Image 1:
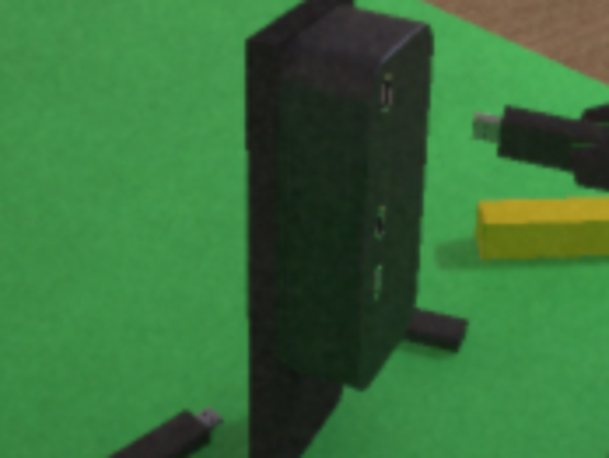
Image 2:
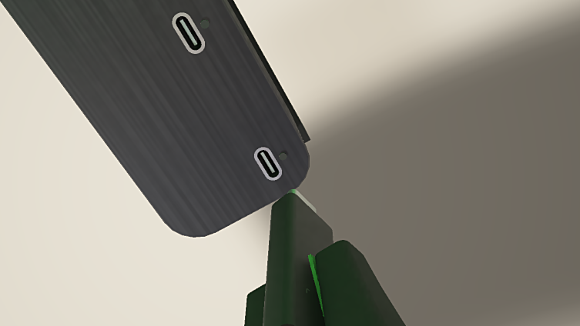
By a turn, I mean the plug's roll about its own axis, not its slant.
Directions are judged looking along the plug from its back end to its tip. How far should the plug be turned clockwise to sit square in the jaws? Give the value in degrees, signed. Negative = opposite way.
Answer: +5.3

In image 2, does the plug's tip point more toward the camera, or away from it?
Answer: away

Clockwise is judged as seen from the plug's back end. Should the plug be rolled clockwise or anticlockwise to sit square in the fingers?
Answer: clockwise
